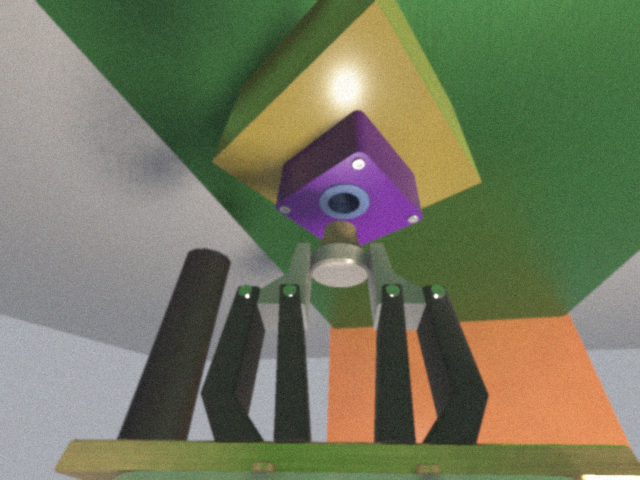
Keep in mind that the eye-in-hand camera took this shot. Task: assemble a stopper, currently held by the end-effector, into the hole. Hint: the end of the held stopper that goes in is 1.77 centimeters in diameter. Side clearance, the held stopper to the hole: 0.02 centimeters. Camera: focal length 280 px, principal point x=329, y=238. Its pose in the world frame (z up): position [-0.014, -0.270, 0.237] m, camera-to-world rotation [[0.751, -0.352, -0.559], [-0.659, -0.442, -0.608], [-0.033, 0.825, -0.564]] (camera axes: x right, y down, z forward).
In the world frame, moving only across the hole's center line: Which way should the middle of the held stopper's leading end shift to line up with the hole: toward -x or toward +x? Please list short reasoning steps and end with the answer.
Move to the right ≈ 1.8 mm, along [0.77, -0.64, 0.00]
Move further from the camera ≈ 15.1 mm, along [-0.64, -0.77, 0.00]
x: 1.8 × 0.77 + 15.1 × -0.64 = -8.3 mm
Answer: -x

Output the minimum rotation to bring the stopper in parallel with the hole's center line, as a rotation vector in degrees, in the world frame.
[0, 0, 0]

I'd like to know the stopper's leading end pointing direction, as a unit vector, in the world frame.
[0.00, 0.00, -1.00]

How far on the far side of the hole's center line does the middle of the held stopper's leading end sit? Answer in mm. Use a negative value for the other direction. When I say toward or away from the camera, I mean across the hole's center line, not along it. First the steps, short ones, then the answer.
Leading end at x=340, y=230, hole at x=344, y=203
Gap along the axis ≈ 29.7 mm
Pushed straight in, it lands at x=340, y=184
Its miss has a component of 19.4 px nearer to the camera
Scale that way ≈ 1.28 px/mm
Offset = 19.4 / 1.28 = 15.2 mm
Answer: -15.2

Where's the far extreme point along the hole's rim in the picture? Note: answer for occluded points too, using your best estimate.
x=343, y=213

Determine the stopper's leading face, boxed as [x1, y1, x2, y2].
[324, 220, 356, 239]

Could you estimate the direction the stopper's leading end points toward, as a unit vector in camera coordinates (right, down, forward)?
[0.03, -0.82, 0.56]
